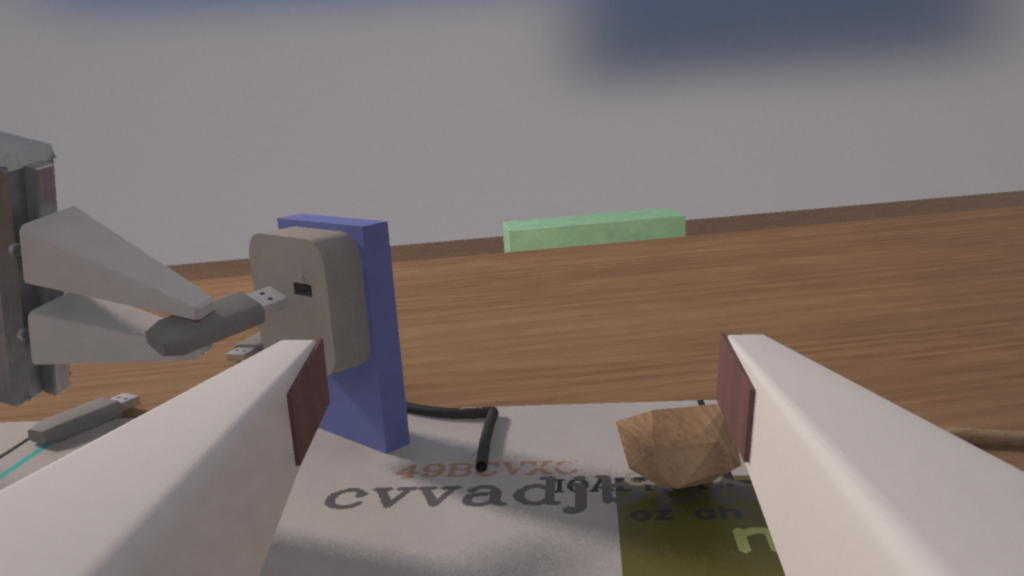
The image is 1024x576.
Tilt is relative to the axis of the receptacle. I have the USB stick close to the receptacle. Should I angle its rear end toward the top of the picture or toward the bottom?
Top
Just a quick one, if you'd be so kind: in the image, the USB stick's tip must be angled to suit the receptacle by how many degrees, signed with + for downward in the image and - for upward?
+6°
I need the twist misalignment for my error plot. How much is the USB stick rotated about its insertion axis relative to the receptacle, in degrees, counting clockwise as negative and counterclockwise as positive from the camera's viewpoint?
-17°
